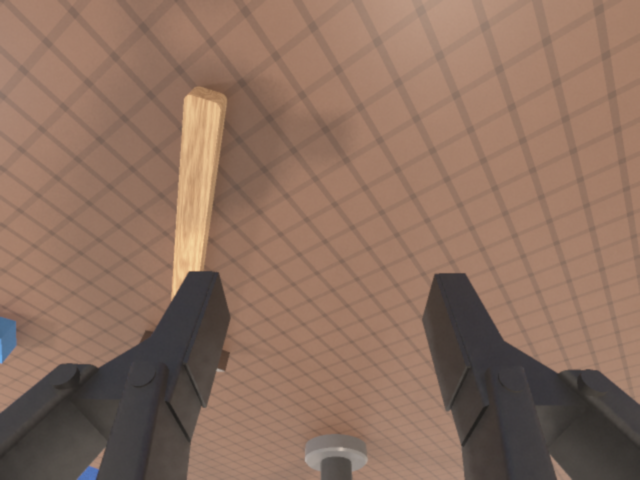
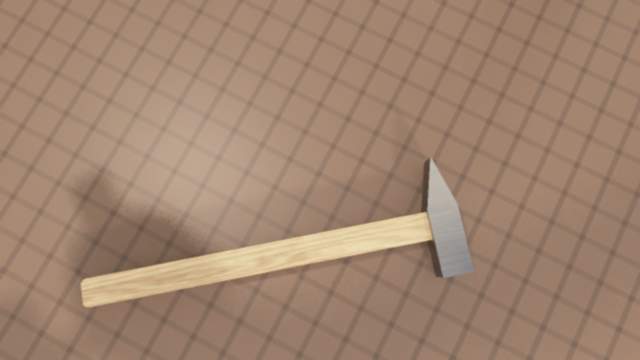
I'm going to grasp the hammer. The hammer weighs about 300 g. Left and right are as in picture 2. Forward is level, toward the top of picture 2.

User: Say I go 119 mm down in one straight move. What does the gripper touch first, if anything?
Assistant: Nothing
